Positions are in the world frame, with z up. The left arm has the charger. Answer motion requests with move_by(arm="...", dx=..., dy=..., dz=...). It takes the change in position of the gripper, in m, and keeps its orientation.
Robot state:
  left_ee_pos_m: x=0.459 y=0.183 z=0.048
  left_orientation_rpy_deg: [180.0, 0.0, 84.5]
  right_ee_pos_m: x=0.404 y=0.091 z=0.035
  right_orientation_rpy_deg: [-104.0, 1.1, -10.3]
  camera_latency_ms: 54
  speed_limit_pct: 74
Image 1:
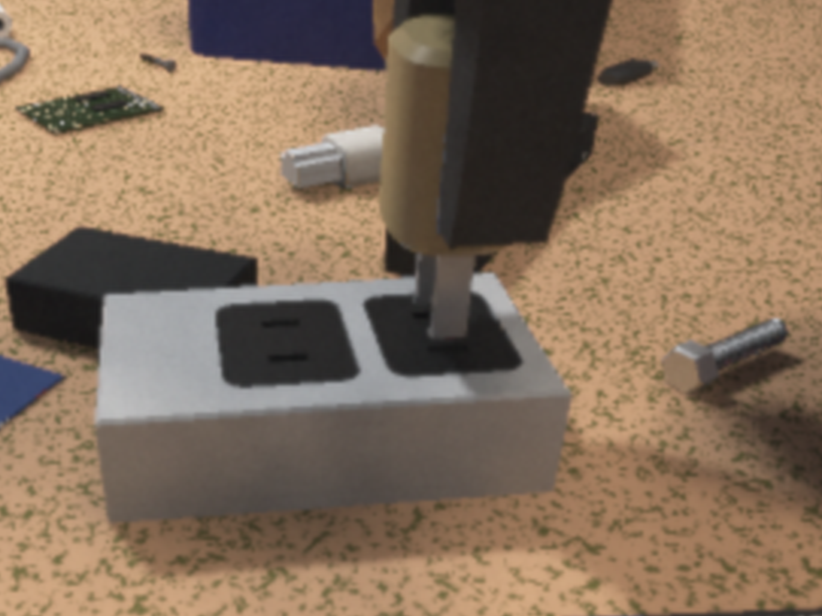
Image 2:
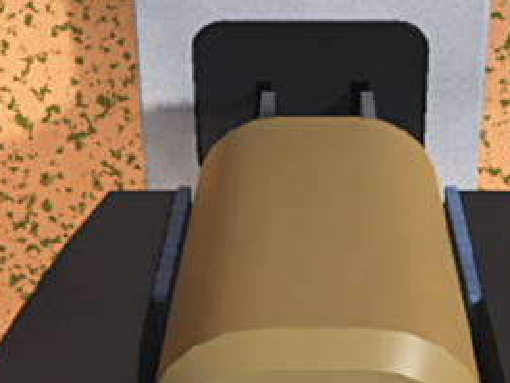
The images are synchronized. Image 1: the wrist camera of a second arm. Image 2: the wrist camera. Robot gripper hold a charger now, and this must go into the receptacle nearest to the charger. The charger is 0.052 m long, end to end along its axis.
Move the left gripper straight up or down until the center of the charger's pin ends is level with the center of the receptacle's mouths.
move_by(arm="left", dx=0.000, dy=0.000, dz=-0.002)
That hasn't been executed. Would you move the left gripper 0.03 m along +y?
move_by(arm="left", dx=0.000, dy=0.030, dz=0.000)
